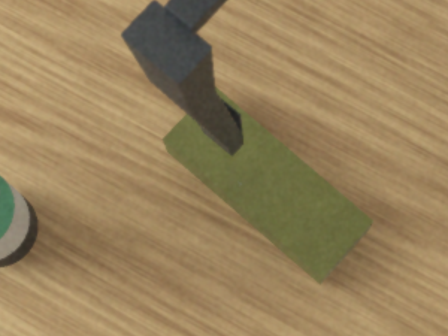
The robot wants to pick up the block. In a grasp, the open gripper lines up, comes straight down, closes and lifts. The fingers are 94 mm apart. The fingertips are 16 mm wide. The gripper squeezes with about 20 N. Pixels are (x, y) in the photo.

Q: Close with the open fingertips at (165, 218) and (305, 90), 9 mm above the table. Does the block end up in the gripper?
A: Yes.
